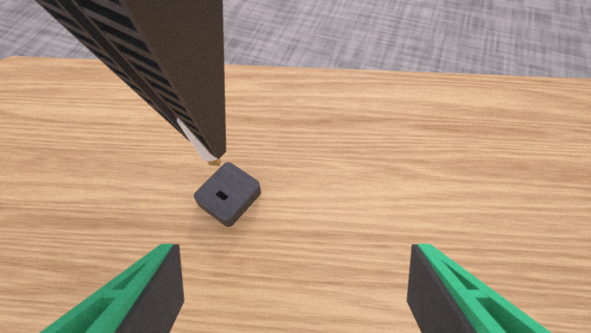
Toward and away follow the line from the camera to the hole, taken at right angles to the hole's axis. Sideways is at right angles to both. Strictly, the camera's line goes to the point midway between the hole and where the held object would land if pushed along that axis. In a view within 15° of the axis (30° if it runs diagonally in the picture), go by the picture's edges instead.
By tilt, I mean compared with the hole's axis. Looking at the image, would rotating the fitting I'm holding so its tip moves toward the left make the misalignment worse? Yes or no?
No
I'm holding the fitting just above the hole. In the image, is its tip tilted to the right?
Yes
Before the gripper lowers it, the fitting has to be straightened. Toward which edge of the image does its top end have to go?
Right
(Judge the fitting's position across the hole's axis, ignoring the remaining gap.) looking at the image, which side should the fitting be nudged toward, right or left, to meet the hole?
left
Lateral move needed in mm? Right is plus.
-2.3 mm
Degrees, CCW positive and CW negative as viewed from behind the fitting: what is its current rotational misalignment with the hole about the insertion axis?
29°
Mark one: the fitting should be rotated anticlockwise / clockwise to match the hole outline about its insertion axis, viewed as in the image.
clockwise
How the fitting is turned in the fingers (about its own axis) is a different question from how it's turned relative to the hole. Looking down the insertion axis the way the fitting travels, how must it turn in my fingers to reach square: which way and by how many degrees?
Clockwise, 29 degrees
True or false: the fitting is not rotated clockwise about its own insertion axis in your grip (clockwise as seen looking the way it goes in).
True
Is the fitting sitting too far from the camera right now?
Yes
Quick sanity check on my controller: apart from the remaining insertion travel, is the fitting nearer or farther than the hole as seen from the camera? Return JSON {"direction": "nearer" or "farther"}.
{"direction": "farther"}
